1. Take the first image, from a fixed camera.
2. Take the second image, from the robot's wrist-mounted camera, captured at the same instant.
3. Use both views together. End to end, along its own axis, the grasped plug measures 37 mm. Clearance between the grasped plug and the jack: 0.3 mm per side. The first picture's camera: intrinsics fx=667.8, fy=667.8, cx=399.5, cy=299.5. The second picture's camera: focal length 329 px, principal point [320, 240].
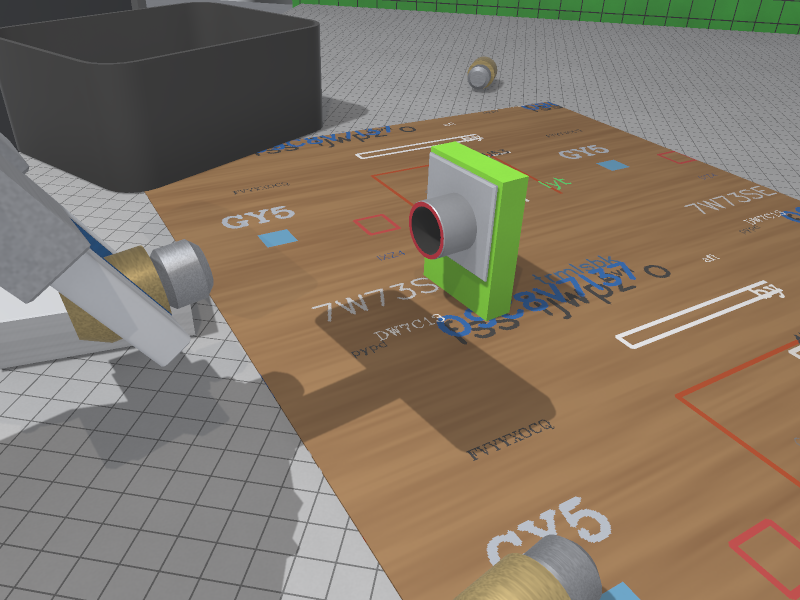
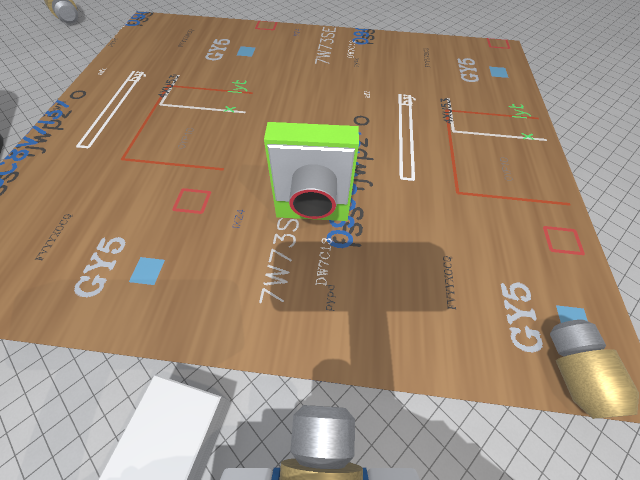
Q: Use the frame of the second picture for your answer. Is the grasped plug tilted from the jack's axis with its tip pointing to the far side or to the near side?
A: near side

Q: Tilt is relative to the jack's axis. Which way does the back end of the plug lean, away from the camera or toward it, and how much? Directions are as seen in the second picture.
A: Away from the camera, 6 degrees.

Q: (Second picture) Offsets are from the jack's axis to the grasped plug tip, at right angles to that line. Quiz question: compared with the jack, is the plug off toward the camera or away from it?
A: Toward it

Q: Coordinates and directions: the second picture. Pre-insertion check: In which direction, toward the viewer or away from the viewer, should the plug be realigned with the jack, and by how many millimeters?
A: Away from the viewer, 14.5 mm
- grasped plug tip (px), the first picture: [204, 265]
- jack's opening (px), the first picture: [425, 230]
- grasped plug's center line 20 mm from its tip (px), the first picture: [134, 290]
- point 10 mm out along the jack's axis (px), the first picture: [403, 237]
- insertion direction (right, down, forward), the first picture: [0.83, -0.28, 0.49]
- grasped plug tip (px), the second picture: [324, 406]
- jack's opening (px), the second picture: [312, 204]
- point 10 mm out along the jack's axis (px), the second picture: [311, 222]
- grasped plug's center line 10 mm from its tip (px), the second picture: [322, 447]
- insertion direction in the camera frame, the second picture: [0.05, -0.84, 0.54]
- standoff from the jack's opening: 84.8 mm
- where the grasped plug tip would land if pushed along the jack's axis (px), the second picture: [333, 184]
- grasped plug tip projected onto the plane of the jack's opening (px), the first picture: [443, 203]

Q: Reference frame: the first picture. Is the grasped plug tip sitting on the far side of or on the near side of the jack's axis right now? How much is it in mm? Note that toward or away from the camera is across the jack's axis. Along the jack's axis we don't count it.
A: 15.0 mm to the near side

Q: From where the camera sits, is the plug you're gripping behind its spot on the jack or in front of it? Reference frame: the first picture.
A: In front

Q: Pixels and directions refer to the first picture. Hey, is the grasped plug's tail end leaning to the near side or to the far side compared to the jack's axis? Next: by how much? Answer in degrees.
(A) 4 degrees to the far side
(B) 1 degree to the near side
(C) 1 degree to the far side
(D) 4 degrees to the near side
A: A

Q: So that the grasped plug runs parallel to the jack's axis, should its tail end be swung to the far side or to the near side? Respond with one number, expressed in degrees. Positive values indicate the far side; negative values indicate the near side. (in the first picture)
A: -4

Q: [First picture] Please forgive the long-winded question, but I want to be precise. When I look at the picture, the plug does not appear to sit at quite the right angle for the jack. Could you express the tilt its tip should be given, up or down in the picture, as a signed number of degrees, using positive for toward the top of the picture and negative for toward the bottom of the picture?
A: -5°

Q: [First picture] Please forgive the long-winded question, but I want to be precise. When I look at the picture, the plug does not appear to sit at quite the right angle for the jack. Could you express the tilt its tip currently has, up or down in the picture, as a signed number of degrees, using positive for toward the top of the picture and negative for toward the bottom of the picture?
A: +5°
